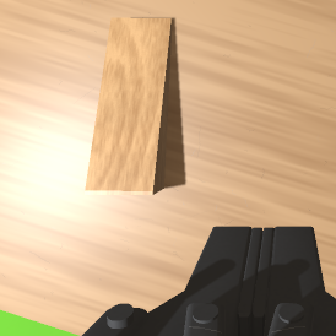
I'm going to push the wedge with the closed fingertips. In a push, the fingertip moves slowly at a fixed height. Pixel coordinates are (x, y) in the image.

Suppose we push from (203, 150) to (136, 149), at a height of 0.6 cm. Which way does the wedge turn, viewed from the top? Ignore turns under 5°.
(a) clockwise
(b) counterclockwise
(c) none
a
